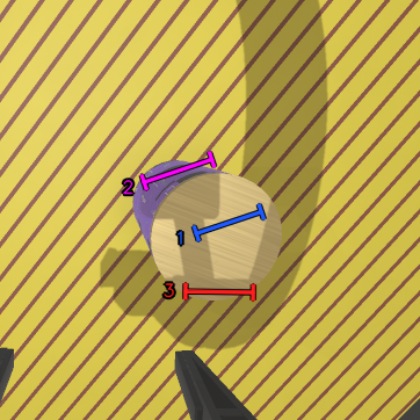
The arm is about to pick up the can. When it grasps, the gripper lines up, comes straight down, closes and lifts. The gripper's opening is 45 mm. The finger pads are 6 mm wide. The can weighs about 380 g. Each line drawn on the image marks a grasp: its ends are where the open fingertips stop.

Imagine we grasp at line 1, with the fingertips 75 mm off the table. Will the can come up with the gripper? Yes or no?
No
